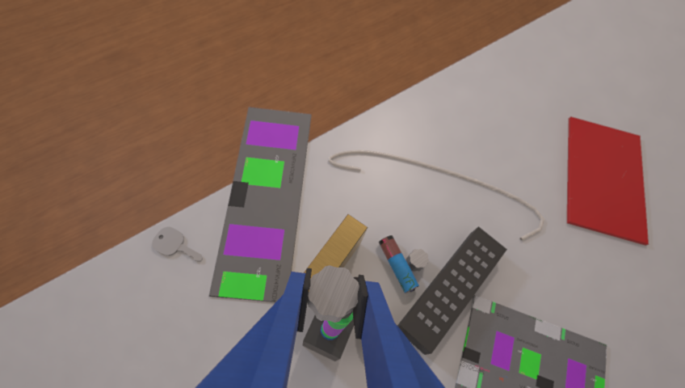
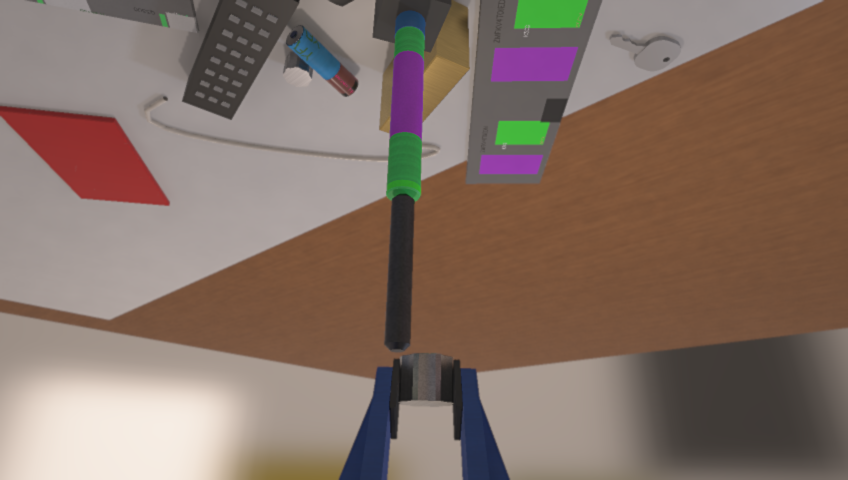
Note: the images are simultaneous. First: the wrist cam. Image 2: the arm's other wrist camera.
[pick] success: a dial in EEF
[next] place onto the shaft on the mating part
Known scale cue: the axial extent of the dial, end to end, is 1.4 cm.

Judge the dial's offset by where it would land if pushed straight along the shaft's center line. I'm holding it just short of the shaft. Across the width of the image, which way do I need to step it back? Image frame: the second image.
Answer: To the left.
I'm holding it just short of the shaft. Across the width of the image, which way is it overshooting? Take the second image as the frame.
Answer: To the right.
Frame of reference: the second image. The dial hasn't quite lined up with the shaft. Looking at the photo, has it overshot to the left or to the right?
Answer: It has overshot to the right.
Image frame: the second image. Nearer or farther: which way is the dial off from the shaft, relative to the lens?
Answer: Nearer
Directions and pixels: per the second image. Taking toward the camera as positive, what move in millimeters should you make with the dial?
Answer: -6 mm
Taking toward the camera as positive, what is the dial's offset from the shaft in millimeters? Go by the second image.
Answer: 6 mm
